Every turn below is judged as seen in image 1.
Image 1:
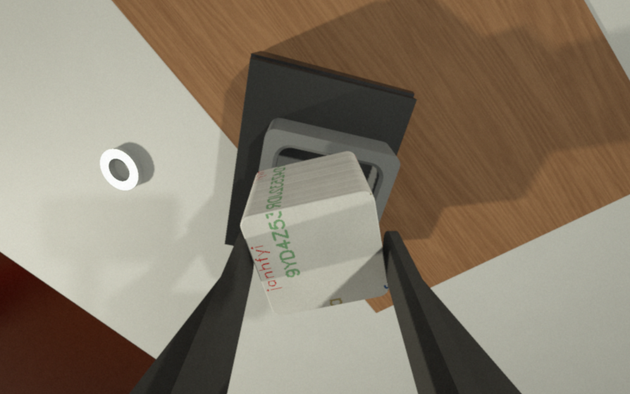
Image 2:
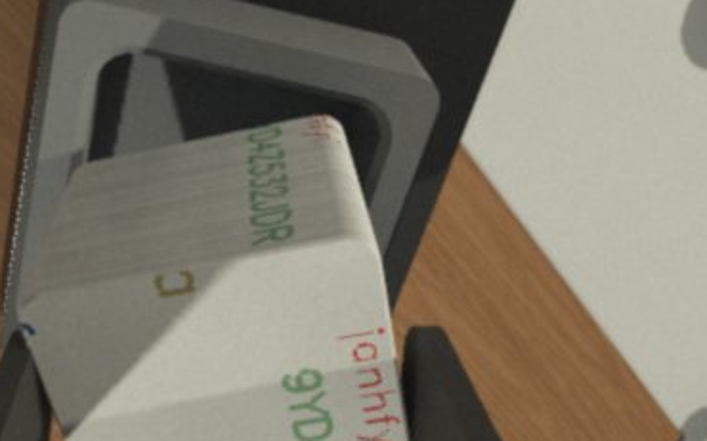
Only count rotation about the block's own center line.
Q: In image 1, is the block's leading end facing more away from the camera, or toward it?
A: away

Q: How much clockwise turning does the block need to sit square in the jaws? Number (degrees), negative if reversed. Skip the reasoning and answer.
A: +12
